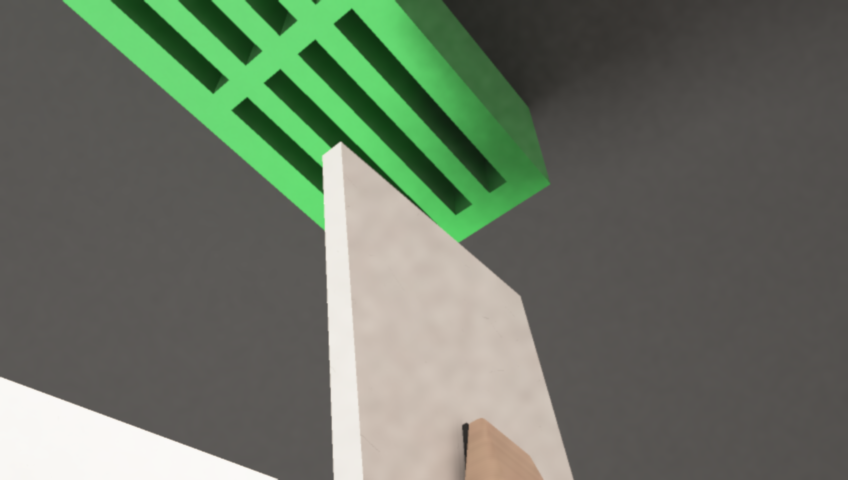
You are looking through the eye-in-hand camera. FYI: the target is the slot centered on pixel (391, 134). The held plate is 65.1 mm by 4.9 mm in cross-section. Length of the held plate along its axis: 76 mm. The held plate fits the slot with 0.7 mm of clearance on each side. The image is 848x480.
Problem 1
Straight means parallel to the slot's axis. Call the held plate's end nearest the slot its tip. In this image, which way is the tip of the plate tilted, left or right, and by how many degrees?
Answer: Left, 5.7 degrees
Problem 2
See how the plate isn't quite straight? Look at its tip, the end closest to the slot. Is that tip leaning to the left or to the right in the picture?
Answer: Left
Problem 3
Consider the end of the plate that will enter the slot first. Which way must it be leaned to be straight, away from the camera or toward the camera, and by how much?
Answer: Away from the camera, 5.9°
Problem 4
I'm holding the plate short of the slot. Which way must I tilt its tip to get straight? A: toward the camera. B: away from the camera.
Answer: B
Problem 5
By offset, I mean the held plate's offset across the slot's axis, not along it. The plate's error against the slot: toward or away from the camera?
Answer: Toward
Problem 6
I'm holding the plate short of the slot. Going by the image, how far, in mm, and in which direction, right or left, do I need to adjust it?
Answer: 9.8 mm, left
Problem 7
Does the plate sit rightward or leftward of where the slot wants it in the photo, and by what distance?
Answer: Rightward, 9.8 mm
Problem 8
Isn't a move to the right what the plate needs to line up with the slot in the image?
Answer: No
